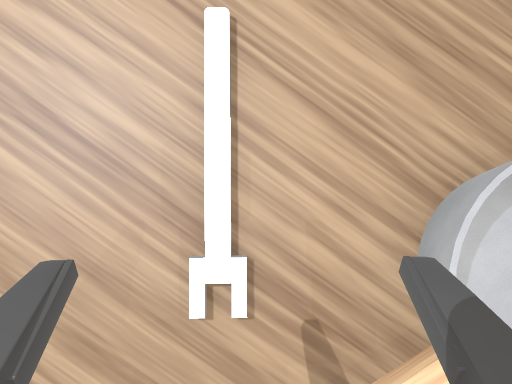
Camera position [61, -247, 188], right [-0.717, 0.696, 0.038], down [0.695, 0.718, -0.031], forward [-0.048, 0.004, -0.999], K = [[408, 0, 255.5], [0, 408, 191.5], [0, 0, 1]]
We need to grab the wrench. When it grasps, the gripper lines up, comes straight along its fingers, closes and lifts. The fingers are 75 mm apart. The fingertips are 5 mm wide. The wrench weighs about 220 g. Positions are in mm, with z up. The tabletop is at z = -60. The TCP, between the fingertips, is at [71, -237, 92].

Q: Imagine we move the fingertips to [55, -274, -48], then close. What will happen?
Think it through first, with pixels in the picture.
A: Open fingertips: [149, 163] and [279, 162]
Their height above the table: 12 mm
Way in: clear.
Between the pads: nothing. They close 2 mm short of it.
Answer: The fingers miss it, and close on air.

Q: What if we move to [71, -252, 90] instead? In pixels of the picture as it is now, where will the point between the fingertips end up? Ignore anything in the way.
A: [196, 218]

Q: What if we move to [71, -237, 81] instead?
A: [240, 258]

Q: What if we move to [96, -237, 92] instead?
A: [160, 343]

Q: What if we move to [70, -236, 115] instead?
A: [250, 282]

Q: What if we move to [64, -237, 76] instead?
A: [259, 238]
